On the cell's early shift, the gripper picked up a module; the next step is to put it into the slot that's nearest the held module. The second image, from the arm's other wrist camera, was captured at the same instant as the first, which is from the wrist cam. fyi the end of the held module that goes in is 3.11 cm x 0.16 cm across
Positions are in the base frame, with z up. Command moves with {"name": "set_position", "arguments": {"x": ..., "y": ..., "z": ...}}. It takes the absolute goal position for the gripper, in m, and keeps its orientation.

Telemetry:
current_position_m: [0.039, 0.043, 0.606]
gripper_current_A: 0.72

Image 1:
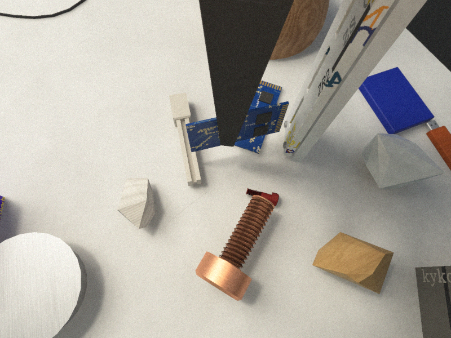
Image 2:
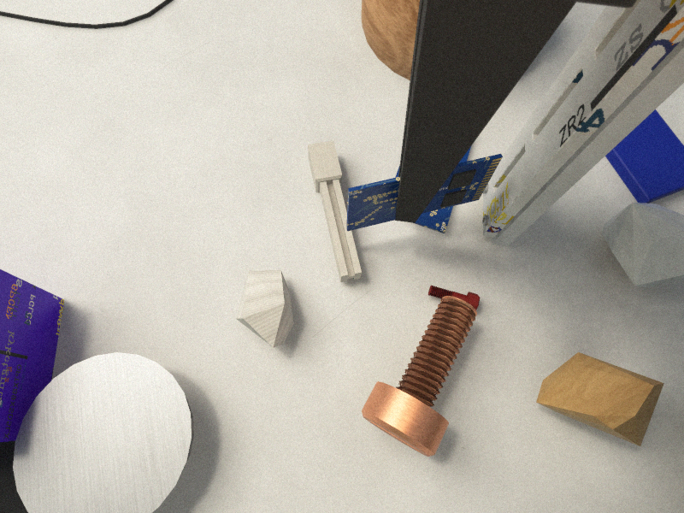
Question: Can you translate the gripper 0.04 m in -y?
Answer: {"name": "set_position", "arguments": {"x": 0.039, "y": 0.003, "z": 0.606}}

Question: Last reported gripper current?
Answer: 0.72 A
